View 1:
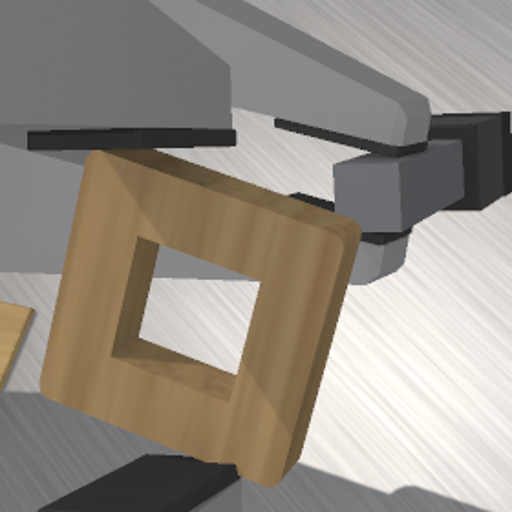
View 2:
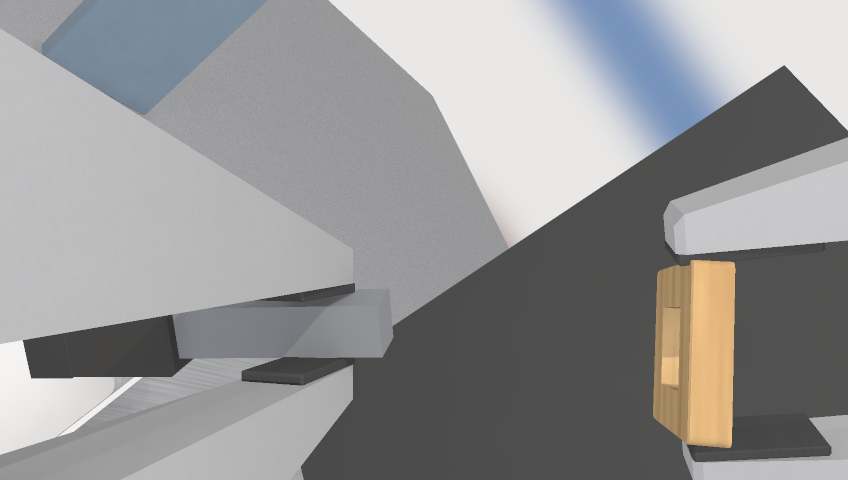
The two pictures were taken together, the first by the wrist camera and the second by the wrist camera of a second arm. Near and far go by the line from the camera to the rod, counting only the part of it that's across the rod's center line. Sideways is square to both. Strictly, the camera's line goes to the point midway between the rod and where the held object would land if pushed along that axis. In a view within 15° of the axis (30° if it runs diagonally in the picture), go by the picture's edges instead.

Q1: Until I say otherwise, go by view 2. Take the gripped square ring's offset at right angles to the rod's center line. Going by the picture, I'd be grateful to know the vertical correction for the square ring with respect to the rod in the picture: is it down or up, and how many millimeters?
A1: Up, 5.2 mm
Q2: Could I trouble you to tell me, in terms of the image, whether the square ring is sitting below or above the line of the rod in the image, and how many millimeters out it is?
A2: Below, 5.2 mm
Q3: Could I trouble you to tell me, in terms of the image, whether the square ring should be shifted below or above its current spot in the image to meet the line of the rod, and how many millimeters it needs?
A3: Above, 5.2 mm
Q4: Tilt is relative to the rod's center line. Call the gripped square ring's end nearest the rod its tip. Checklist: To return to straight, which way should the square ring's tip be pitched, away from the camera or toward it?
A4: The tip should be pitched 2° away from the camera.
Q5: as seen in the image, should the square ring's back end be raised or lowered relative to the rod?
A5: it should be raised.
